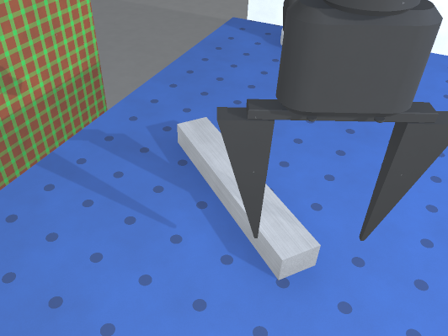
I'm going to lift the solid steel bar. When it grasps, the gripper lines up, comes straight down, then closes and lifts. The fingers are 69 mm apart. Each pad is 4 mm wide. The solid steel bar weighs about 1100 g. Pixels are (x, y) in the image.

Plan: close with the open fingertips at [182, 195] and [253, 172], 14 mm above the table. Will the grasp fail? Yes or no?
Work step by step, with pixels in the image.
Way in: clear.
The fingers overlap it by 8 mm from their tips.
Width at the pads: 32 mm
Once gripped, the pads press on it head-on.
Weight: about 1100 g
Center of mass: [236, 184], 5 mm horizontally from the middle of where it's gripped
The pads can hold that.
Answer: No
